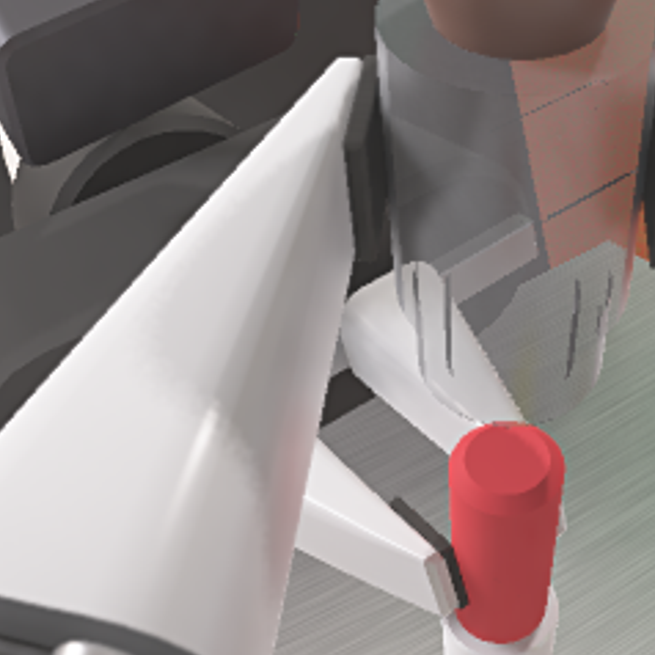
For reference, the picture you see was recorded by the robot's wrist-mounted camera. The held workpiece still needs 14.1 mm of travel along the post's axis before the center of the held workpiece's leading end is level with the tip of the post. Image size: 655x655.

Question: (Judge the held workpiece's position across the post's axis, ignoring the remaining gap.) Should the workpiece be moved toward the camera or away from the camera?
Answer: toward the camera

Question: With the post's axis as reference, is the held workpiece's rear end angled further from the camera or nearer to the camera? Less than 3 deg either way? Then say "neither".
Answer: neither

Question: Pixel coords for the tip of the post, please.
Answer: (507, 458)

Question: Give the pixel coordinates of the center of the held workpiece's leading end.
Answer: (510, 354)

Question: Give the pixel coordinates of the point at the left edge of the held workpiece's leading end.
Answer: (418, 350)

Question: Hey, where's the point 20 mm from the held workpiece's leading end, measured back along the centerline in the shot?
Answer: (513, 236)

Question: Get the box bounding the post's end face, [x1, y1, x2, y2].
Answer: [464, 424, 550, 494]

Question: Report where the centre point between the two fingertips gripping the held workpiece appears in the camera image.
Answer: (517, 116)

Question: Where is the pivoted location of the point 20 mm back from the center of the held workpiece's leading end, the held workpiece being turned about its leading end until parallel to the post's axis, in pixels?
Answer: (513, 236)

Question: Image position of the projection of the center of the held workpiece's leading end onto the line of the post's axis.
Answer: (509, 394)
